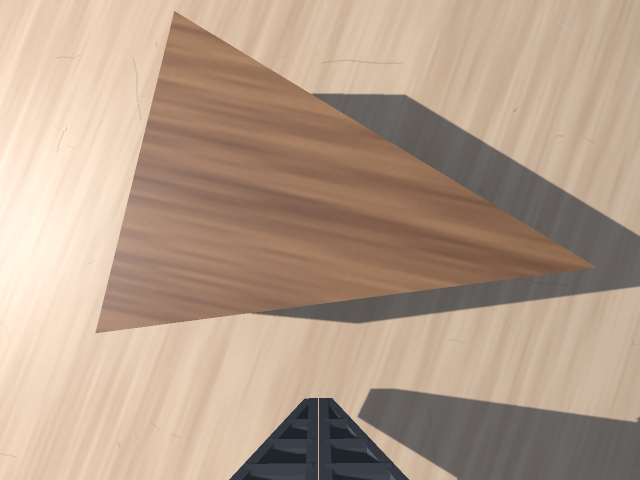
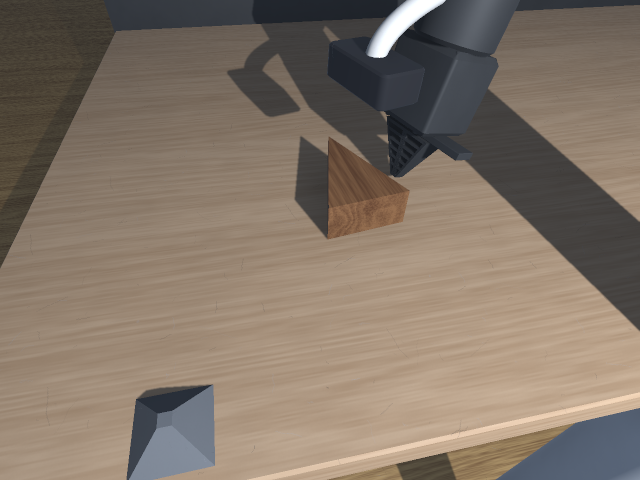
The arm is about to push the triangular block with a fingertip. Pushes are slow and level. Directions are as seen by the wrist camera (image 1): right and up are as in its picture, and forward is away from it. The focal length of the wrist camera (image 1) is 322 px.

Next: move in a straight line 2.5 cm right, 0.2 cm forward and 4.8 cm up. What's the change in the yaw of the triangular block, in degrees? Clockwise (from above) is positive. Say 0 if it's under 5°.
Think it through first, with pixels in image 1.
The push goes from [318, 412] to [410, 230].
In image 1, it goes mostly up.
The center of mass is at [294, 212].
The push's line passes right of the center of mass.
Pushing up, right of the center of mass, turns it counterclockwise.
Answer: -24

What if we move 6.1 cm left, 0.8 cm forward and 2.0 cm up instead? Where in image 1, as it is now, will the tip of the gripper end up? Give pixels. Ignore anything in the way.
[105, 325]
